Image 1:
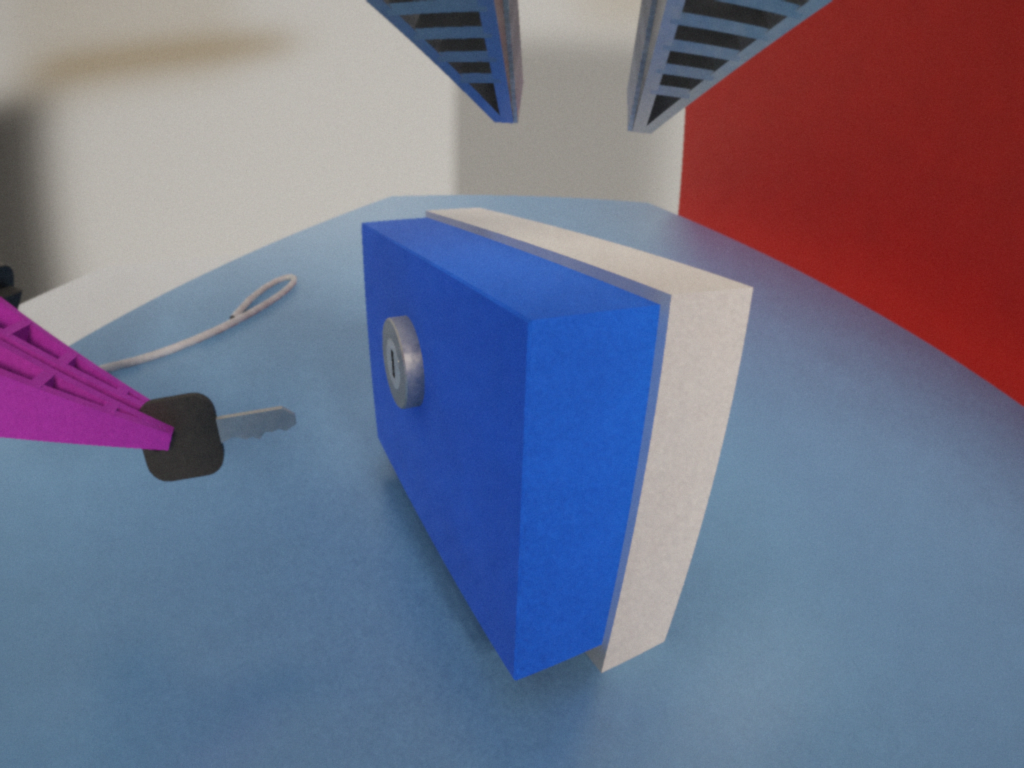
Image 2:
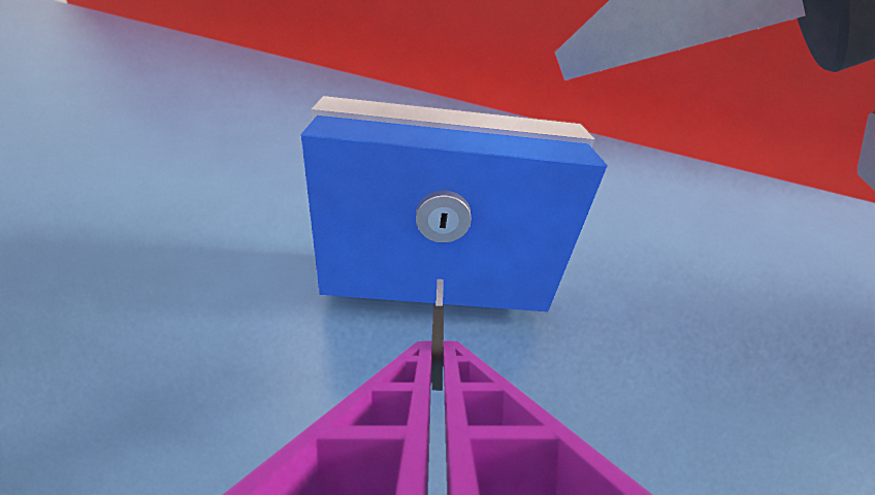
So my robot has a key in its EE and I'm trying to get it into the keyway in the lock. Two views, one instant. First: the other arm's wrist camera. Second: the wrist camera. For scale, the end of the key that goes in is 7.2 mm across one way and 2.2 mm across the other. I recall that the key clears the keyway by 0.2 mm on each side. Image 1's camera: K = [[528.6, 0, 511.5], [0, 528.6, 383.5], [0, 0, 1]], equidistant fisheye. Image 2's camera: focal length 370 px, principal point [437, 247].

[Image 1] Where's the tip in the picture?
[295, 418]
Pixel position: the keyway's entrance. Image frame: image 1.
[393, 363]
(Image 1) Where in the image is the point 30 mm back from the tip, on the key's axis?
[185, 437]
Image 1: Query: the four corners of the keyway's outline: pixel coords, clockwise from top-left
[390, 348], [393, 351], [395, 379], [392, 375]
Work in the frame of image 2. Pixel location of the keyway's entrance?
[443, 220]
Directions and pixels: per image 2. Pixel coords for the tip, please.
[440, 281]
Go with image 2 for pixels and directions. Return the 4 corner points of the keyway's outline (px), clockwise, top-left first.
[441, 212], [447, 213], [445, 228], [439, 227]
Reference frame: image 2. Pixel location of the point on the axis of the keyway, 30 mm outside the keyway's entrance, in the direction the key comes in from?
[444, 265]
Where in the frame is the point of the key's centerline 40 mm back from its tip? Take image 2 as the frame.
[437, 370]
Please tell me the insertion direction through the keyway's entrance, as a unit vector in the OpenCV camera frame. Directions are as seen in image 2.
[0.00, -0.59, 0.80]
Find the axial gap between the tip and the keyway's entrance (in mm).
27.1 mm
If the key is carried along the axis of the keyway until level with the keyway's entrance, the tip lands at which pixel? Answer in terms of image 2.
[439, 240]
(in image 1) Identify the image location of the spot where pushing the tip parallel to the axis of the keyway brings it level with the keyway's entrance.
[395, 399]
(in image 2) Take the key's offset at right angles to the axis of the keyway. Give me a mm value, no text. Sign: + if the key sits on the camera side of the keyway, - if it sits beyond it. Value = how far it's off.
-10.3
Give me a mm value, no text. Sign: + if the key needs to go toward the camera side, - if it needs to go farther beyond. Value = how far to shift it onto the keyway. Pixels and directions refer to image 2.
10.3
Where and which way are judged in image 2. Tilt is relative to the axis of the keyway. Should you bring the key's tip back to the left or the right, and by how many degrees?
The left, 2°
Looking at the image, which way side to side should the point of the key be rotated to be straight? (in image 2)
Left
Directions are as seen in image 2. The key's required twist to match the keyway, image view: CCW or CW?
CW
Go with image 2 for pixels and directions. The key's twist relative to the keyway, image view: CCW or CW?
CCW
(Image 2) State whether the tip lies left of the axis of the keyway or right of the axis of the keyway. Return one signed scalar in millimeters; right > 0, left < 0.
-1.7
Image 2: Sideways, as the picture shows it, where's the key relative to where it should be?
Too far left
